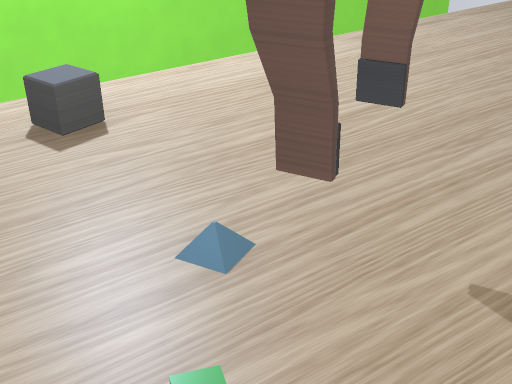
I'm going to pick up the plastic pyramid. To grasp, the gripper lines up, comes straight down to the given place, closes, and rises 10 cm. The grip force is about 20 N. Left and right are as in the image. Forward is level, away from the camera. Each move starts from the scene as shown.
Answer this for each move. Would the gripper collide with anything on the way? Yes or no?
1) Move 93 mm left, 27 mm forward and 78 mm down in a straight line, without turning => Yes
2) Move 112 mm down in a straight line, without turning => Yes
